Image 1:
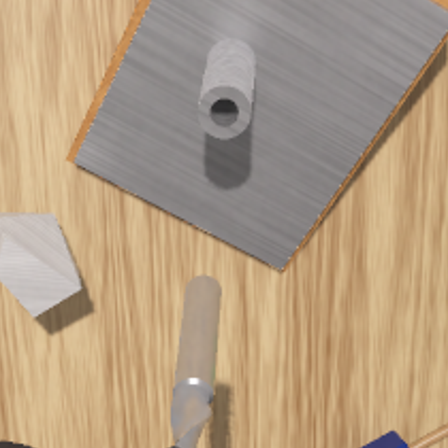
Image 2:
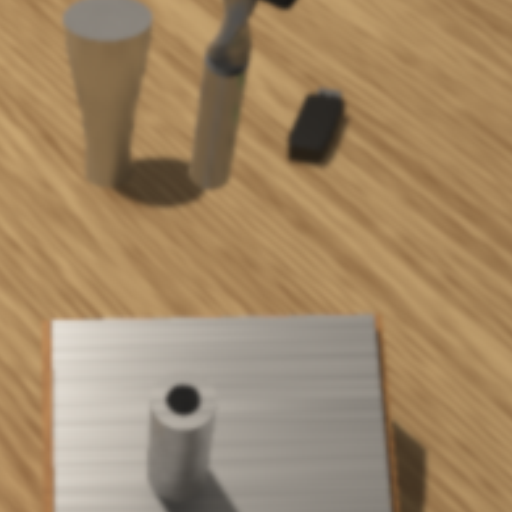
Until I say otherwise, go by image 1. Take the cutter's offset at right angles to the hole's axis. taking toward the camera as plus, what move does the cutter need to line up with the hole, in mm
+1 mm
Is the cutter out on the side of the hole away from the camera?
Yes
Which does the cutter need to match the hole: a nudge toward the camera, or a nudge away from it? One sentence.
It needs a nudge toward the camera.
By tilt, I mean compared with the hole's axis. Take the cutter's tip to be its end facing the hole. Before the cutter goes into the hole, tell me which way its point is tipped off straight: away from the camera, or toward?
Toward
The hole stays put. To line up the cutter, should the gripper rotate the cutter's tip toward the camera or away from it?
Rotate the tip 2° away from the camera.
